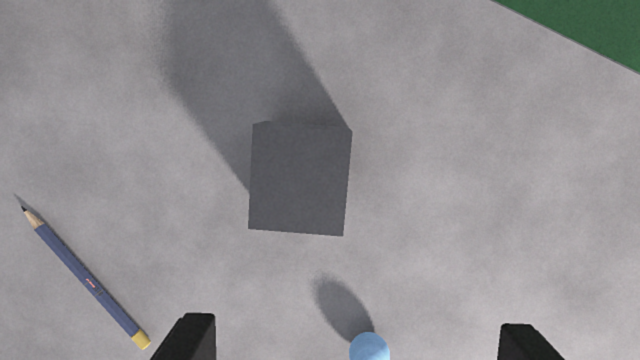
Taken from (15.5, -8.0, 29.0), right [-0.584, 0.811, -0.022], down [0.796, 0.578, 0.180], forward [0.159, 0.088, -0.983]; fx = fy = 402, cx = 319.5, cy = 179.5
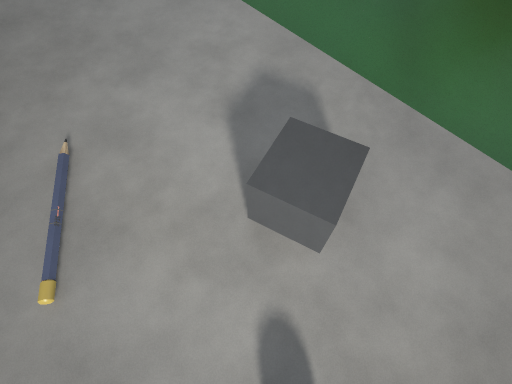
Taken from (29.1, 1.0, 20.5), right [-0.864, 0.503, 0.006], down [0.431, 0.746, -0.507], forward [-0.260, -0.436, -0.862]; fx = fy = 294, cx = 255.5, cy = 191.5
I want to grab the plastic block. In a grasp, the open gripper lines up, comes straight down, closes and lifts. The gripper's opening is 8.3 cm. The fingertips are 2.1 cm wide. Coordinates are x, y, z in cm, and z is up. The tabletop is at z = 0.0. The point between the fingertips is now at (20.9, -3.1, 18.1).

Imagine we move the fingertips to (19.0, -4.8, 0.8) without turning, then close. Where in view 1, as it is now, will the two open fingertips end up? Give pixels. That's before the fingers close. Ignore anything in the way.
(278, 171) and (395, 174)

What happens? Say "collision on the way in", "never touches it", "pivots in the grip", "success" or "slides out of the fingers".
collision on the way in

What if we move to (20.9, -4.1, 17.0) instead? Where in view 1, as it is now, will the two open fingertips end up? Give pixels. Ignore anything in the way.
(201, 312) and (457, 321)

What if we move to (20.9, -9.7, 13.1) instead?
(115, 188) and (318, 194)

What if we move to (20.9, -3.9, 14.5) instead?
(224, 282) and (440, 289)

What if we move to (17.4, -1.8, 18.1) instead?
(319, 284) and (611, 294)
